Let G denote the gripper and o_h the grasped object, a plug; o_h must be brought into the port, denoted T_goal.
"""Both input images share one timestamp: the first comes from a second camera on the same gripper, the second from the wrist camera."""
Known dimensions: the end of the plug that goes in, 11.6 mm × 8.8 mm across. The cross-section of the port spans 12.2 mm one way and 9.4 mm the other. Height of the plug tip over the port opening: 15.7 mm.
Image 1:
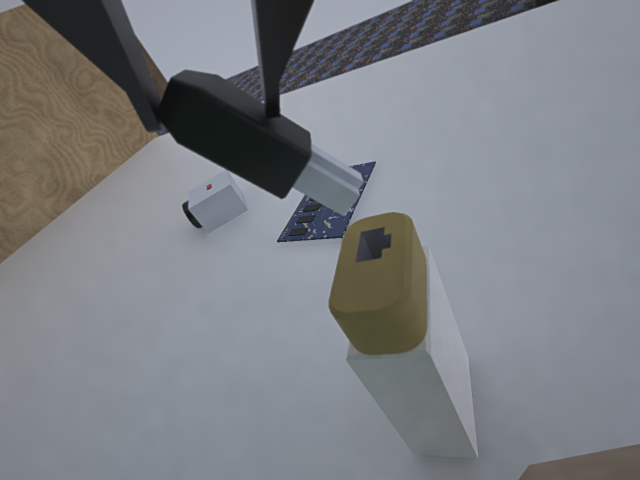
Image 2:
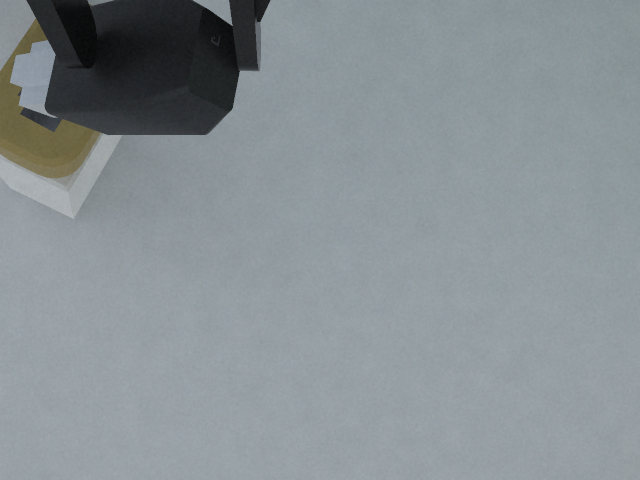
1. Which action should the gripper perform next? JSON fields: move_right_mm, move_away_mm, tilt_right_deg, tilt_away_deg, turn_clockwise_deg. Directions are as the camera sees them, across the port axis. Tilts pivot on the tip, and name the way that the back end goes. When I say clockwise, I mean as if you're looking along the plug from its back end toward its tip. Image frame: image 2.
{"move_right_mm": 1.0, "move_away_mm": 1.3, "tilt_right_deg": -29, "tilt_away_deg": 17, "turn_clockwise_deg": 18}
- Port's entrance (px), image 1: x=370, y=244
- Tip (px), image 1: x=349, y=195
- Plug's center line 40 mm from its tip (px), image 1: x=198, y=107
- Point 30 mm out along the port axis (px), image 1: x=325, y=150
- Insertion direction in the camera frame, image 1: [0.42, 0.71, 0.57]
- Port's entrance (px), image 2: x=52, y=99
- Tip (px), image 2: x=42, y=81
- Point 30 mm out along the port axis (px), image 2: x=41, y=43
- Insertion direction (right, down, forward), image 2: [-0.40, 0.06, 0.91]
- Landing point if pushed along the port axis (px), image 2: x=48, y=105
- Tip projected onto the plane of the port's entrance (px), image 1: x=371, y=239
